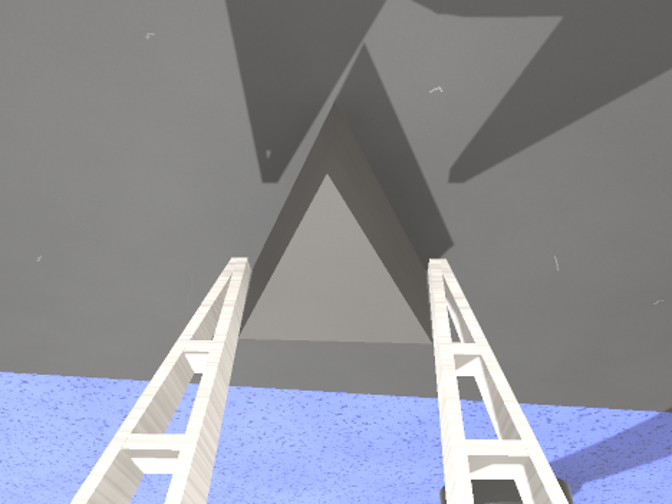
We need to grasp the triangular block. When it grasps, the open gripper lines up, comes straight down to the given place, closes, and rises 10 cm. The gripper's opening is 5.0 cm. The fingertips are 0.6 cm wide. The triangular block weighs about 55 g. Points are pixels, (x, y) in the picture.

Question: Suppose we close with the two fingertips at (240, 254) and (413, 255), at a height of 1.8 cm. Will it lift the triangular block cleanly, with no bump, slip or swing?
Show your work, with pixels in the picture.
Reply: Way in: clear.
The fingers overlap it by 1.0 cm from their tips.
Width at the pads: 3.7 cm
Once gripped, the pads press on it about 25° from head-on.
Weight: about 55 g
Center of mass: (335, 259), 0.7 cm horizontally from the middle of where it's gripped
The pads can hold that.
Answer: Yes.
